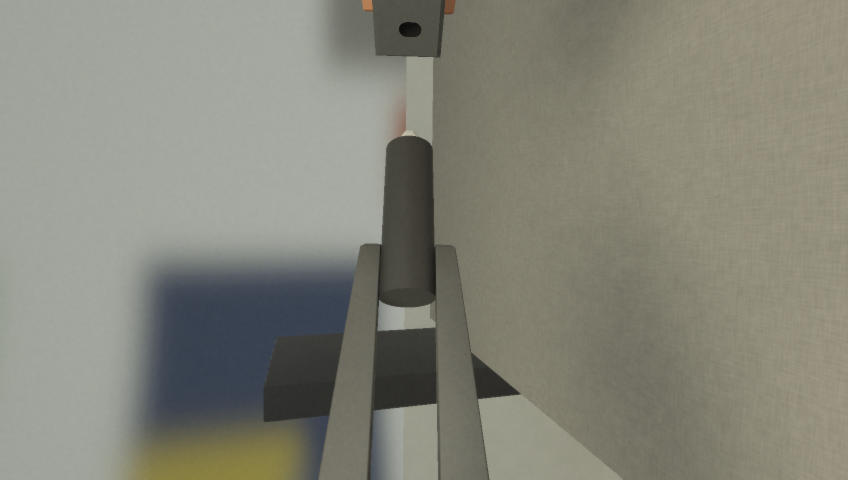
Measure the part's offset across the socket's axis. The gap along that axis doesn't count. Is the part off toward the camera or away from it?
away
